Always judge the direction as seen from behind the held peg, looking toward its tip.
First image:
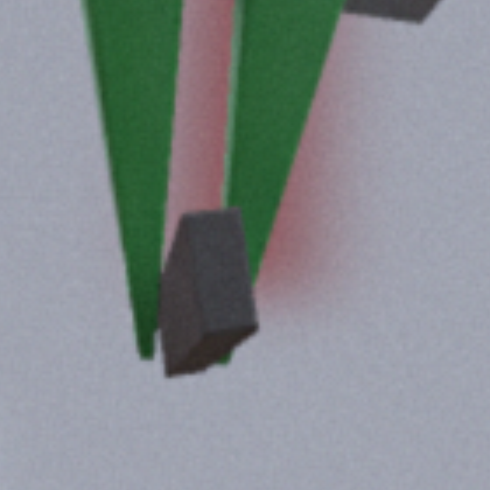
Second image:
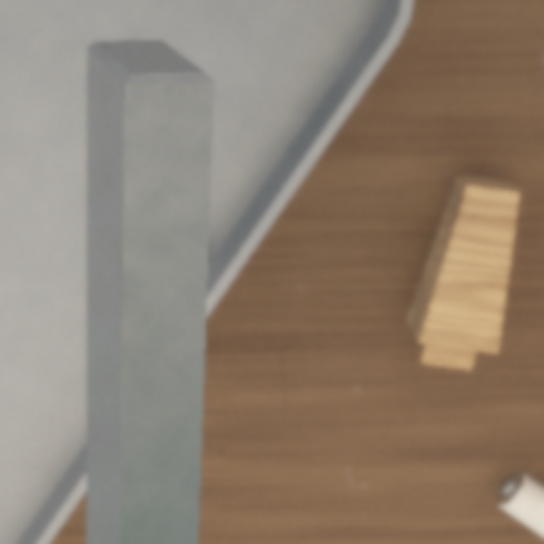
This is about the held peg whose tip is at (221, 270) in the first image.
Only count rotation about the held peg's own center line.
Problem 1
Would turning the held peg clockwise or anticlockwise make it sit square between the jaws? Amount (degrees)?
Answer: 13 degrees anticlockwise

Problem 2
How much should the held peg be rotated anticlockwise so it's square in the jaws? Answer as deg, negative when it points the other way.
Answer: +13
